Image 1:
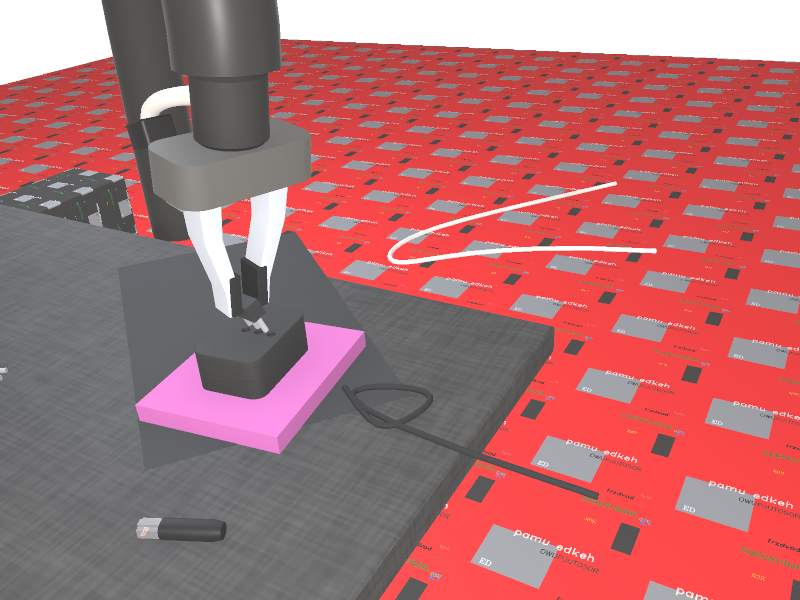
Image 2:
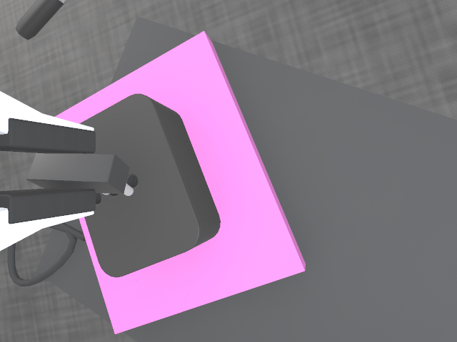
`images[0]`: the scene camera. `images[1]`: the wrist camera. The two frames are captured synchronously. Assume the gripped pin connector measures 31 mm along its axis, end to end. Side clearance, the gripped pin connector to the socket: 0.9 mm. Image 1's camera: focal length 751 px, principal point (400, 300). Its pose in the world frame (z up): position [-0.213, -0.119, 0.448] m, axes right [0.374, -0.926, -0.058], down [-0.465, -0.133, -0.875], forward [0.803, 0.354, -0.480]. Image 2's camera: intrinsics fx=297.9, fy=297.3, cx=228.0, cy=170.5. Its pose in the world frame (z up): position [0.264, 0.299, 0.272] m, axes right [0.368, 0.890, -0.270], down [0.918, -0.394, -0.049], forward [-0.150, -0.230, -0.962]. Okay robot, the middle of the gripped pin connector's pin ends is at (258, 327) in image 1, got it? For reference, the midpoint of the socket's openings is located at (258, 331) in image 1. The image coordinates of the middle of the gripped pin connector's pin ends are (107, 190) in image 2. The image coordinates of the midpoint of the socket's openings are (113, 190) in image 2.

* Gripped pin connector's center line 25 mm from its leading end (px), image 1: (242, 305)
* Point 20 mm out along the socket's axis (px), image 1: (254, 310)
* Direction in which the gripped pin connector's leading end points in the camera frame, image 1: [0.38, 0.73, 0.57]
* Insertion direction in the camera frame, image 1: [0.06, 0.88, 0.48]
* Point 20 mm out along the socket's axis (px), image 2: (85, 190)
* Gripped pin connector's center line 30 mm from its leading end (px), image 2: (72, 167)
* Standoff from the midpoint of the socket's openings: 4.4 mm
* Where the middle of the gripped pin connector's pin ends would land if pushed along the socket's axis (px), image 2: (112, 190)
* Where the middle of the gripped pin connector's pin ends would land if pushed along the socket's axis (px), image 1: (259, 331)

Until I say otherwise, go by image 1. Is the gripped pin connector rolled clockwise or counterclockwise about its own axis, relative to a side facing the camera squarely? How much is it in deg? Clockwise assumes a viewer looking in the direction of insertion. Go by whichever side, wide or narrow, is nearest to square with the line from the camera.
Counterclockwise, 18.0°

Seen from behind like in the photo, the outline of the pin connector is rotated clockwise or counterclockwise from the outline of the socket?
clockwise

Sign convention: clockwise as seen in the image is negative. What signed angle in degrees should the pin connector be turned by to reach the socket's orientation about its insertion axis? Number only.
23.4

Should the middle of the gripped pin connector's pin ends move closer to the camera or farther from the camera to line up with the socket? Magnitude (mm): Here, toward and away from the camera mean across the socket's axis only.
Farther, 0.2 mm

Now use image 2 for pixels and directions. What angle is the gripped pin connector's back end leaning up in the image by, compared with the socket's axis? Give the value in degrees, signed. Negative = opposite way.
19.4

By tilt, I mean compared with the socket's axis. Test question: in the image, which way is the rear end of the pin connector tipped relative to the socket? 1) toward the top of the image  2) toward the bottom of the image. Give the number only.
1
